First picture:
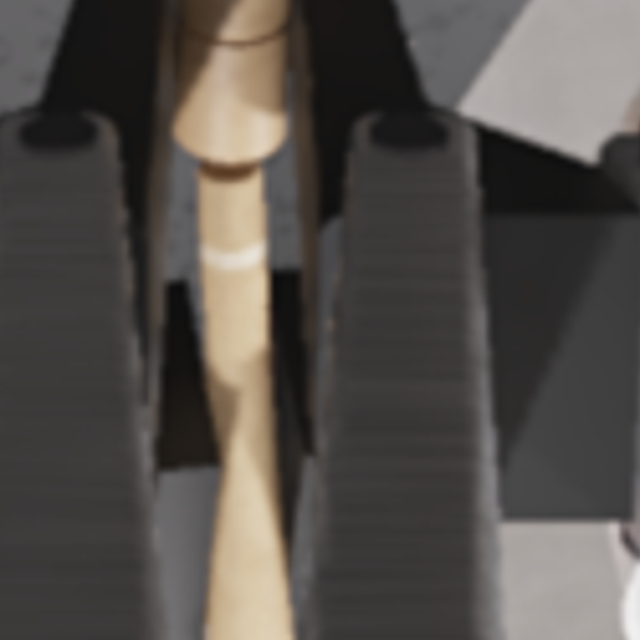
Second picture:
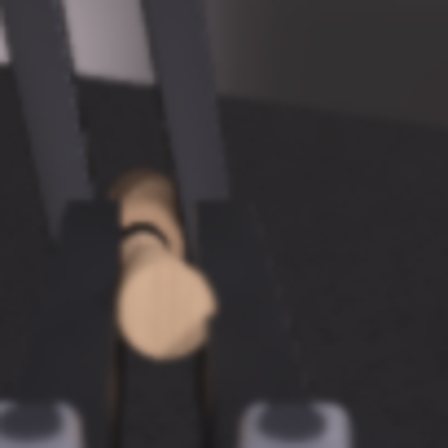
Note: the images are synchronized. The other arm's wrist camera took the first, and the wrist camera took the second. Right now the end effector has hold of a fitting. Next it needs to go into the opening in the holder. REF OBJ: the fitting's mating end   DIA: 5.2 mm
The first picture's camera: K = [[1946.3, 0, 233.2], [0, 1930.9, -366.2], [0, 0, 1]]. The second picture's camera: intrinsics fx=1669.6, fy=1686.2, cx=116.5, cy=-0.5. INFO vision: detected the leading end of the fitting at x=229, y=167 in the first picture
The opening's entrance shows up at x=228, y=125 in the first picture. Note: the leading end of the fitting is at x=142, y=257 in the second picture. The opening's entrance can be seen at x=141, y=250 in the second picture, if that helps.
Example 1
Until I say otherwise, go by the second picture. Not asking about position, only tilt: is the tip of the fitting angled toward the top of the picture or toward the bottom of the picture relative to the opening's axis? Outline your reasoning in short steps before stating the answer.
Tip at x=142, y=257
30 mm back along its center line: x=155, y=285
If it were straight, that would be at x=139, y=328
The difference has a component of 42.0 px toward the top of the picture
At about 11.04 px/mm, that's 42.0 / 11.04 = 3.8 mm
Its tail end leans asin(3.8 / 30) = 7° that way, so its tip points toward the bottom of the picture
Answer: down
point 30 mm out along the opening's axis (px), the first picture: x=217, y=402
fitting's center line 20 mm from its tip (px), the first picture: x=238, y=371
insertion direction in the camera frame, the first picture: [0.03, -0.92, -0.40]
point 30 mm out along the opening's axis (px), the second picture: x=137, y=317
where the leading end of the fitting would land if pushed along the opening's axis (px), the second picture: x=142, y=249
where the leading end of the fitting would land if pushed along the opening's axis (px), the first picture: x=231, y=126

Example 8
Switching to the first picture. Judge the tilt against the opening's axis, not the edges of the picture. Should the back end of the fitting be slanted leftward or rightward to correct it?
It should be slanted leftward.

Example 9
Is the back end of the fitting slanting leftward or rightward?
It slants rightward.
